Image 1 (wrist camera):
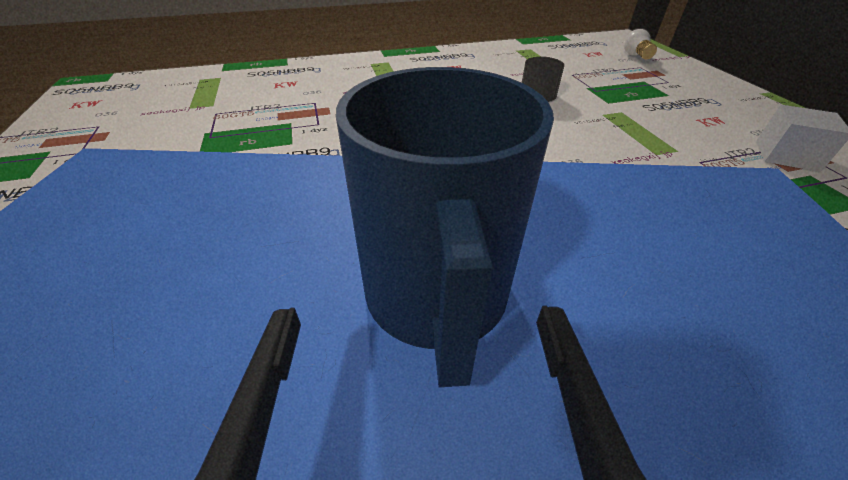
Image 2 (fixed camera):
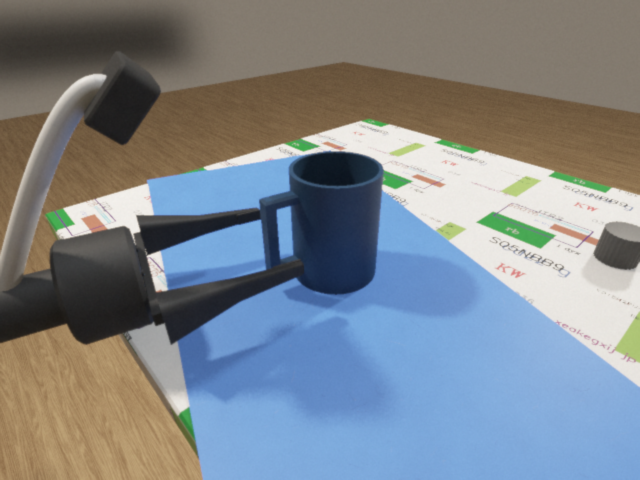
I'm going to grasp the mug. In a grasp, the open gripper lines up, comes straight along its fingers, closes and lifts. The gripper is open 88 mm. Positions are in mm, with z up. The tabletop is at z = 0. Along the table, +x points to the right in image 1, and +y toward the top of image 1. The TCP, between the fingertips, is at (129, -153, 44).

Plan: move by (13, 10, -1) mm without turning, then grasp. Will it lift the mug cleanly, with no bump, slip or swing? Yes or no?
Yes

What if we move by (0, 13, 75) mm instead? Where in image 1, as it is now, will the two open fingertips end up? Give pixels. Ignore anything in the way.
(244, 98) and (589, 97)

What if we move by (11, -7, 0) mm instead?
(324, 332) and (573, 330)

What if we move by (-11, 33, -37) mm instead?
(309, 304) and (487, 302)
